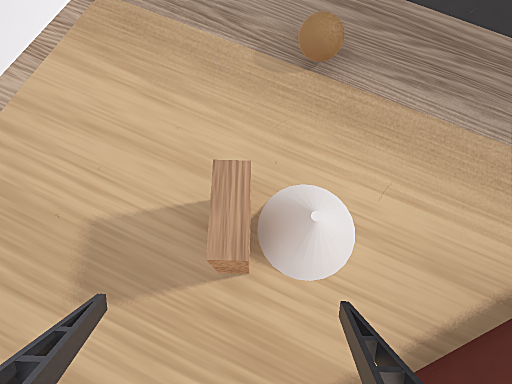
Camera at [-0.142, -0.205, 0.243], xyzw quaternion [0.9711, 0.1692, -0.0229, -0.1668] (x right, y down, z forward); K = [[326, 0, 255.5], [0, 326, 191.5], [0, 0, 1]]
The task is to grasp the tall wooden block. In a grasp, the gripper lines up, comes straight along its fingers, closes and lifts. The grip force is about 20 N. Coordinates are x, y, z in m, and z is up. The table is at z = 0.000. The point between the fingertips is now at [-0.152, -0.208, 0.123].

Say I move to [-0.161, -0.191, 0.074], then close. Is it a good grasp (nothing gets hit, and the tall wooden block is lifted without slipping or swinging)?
No.

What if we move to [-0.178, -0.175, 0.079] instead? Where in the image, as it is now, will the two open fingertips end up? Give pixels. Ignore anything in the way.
[127, 222] and [285, 226]

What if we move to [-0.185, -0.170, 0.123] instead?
[79, 176] and [284, 183]

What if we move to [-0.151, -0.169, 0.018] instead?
[199, 248] and [317, 252]

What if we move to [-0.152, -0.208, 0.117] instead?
[113, 302] and [335, 308]

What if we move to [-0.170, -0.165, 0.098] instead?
[138, 198] and [311, 203]

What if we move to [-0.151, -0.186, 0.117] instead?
[143, 247] and [353, 253]

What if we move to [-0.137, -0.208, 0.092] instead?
[167, 314] and [353, 320]

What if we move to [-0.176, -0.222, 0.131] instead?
[6, 320] and [260, 327]
